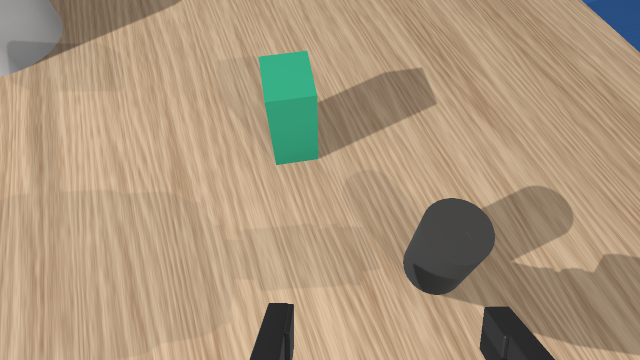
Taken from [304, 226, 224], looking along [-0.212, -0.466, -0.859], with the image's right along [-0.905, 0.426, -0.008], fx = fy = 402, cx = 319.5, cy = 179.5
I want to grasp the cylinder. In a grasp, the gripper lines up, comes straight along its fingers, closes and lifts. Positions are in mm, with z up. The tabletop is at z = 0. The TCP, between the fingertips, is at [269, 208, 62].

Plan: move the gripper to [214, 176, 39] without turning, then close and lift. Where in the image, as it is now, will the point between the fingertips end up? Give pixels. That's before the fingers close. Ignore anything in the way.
[442, 224]

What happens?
It's held firmly, and lifts cleanly.

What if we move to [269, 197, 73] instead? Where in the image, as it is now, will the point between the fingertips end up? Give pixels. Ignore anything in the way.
[375, 291]

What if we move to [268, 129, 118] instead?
[300, 86]

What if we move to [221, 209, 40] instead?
[471, 290]

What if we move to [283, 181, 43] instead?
[323, 291]
